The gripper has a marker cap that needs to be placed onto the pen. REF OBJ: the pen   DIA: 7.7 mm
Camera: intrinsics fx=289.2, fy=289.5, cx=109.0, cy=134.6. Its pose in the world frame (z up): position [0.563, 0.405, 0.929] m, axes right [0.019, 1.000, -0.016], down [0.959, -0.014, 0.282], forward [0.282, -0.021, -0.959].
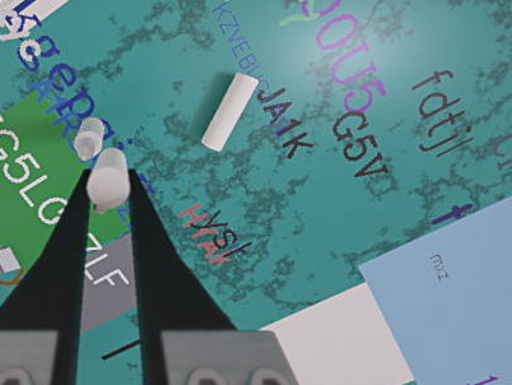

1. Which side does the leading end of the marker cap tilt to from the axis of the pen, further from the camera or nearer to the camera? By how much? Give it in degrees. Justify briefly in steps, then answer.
Leading end at [111, 161]
30 mm back along its center line: [109, 178]
If it were straight, that would be at [111, 197]
The difference has a component of 17.5 px nearer to the camera
At about 3.0 px/mm, that's 17.5 / 3.0 = 5.8 mm
Its back end leans asin(5.8 / 30) = 11° that way, so its leading end points further from the camera
Final answer: 11° further
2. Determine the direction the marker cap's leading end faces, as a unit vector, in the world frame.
[0.20, 0.01, -0.98]
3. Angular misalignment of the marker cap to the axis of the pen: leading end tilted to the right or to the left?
right
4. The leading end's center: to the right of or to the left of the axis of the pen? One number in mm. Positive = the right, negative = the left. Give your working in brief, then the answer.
Leading end at [111, 161], pen at [84, 158]
Gap along the axis ≈ 1.2 mm
Pushed straight on, it lands at [111, 160]
Its miss has a component of 27.8 px to the right
Scale that way ≈ 2.45 px/mm
Offset = 27.8 / 2.45 = 11.3 mm
Final answer: 11.3
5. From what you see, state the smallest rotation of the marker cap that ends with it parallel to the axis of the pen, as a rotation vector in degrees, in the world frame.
[-1, 12, 0]
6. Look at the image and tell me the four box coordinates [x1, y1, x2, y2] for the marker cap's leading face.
[98, 147, 125, 175]
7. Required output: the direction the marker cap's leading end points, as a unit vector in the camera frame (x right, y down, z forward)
[0.03, -0.09, 1.00]
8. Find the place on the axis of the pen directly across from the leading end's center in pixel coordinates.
[83, 159]
